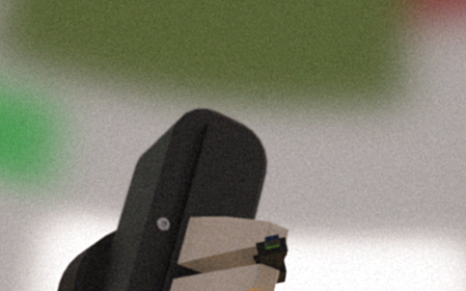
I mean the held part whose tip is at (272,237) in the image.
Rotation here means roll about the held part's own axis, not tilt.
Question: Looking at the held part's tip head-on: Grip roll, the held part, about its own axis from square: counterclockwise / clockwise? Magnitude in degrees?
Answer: counterclockwise, 25 deg
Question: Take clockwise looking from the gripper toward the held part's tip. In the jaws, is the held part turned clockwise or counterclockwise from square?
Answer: clockwise
